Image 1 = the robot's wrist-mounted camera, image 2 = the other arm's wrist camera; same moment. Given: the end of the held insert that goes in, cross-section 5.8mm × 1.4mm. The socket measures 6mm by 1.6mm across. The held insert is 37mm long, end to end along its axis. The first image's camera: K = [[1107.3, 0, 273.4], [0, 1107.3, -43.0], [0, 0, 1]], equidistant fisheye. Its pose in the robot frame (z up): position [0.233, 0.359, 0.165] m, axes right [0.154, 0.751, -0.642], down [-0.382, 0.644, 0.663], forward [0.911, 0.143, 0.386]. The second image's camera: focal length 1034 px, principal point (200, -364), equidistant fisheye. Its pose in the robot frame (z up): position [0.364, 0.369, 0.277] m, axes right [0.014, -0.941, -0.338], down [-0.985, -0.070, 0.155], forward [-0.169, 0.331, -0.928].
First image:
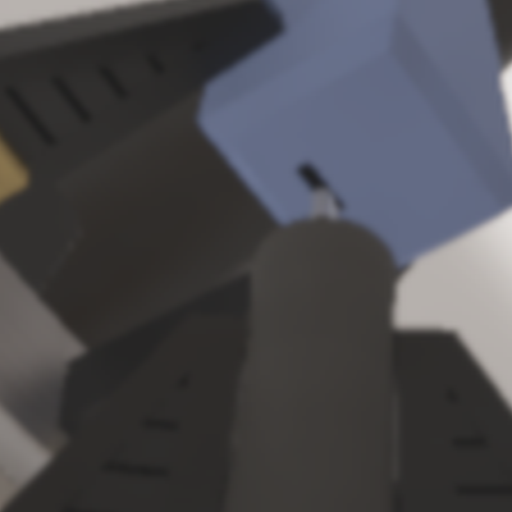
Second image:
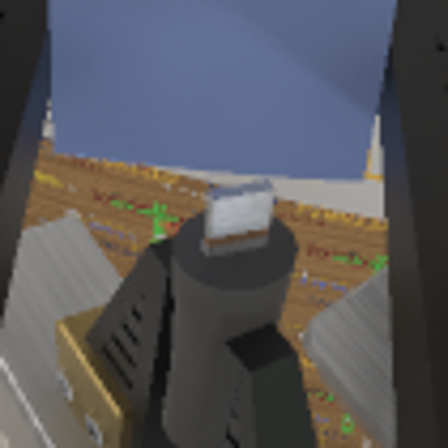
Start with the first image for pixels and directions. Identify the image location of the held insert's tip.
(328, 217)
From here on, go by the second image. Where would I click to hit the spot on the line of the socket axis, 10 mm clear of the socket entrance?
(218, 223)
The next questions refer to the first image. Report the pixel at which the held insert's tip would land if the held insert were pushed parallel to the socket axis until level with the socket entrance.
(331, 163)
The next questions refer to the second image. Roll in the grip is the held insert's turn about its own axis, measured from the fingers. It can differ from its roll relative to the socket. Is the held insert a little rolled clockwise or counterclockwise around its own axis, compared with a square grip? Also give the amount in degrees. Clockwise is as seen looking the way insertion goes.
Counterclockwise, 14 degrees
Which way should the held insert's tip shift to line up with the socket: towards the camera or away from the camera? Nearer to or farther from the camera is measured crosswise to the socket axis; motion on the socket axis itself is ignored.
Towards
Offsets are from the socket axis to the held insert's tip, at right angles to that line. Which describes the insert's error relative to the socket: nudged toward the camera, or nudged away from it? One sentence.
It's nudged away from the camera.
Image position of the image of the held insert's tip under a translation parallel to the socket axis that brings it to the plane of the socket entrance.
(248, 123)
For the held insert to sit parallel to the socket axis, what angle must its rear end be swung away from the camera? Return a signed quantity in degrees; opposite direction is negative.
0
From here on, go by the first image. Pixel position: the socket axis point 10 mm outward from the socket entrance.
(315, 259)
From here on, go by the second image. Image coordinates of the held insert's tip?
(241, 189)
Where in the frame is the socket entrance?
(226, 139)
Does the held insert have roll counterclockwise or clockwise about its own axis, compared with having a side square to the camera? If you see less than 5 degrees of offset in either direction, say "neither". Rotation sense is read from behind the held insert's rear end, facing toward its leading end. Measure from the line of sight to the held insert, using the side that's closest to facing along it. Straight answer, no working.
Clockwise
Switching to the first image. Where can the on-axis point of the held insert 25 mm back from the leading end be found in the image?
(313, 450)
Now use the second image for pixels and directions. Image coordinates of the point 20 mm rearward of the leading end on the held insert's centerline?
(225, 328)
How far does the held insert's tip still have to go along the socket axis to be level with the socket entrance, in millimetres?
7.8 mm
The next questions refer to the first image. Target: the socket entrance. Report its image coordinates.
(320, 188)
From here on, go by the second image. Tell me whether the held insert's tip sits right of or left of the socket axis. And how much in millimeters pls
Right, 1.7 mm
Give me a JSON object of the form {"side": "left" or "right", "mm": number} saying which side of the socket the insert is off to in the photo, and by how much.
{"side": "right", "mm": 1.7}
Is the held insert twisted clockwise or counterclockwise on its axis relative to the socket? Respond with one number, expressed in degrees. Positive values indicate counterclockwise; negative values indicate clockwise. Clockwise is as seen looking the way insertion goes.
-22
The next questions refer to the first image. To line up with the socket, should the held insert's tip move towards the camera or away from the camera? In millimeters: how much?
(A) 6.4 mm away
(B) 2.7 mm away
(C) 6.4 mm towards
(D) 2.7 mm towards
B
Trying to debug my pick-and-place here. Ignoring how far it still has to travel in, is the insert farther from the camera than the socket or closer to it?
Closer
